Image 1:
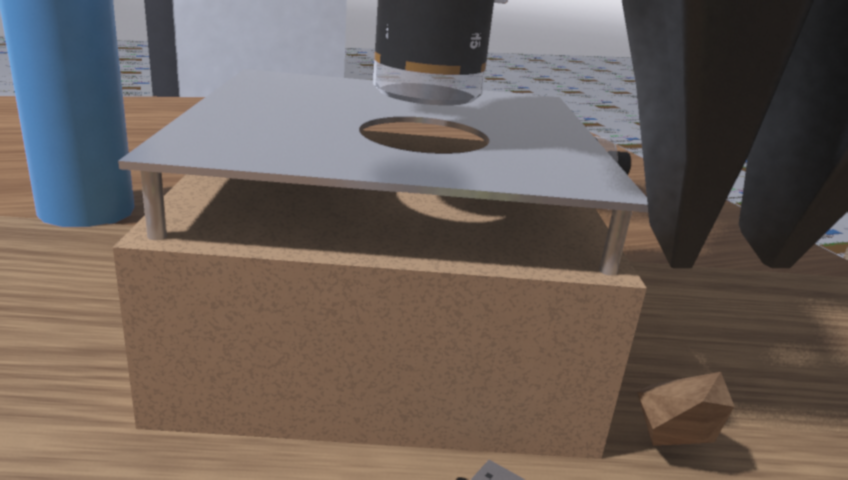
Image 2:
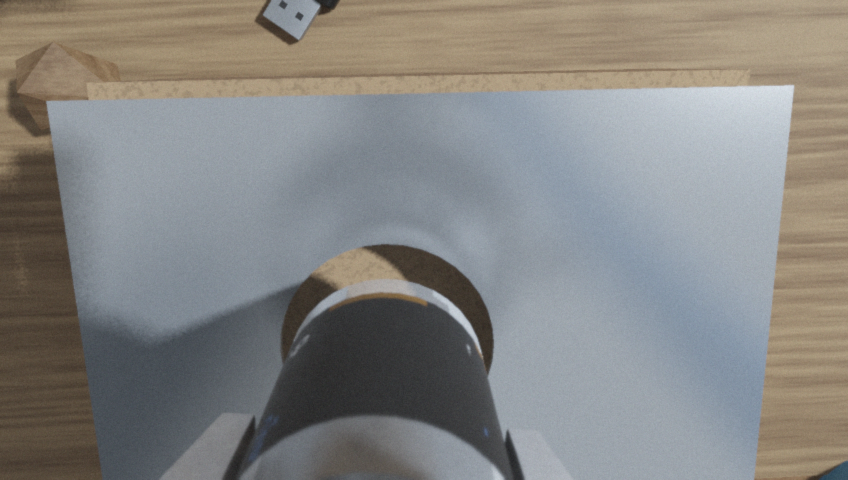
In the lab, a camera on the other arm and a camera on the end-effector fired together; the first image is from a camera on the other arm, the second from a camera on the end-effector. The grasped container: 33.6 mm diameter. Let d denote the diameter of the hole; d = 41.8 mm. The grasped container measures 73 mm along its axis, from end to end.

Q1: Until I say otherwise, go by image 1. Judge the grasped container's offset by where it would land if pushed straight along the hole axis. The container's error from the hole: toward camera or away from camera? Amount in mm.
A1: Toward camera, 2 mm.

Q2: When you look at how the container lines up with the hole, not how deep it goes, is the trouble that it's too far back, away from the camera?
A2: No
